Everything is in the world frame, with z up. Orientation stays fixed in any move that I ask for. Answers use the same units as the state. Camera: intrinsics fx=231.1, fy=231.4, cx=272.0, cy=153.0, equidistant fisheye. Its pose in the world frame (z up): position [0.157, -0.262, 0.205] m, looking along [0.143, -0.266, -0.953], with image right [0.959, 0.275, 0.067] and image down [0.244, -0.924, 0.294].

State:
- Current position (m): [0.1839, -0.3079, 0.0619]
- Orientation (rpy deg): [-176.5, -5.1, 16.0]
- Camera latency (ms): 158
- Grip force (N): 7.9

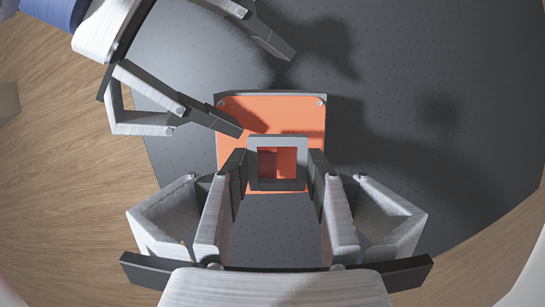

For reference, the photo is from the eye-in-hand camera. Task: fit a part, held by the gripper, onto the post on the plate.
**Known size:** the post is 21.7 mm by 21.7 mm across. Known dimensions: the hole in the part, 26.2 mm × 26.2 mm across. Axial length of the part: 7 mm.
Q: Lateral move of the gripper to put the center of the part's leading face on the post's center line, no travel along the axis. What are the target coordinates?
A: [0.1749, -0.3149, 0.0619]
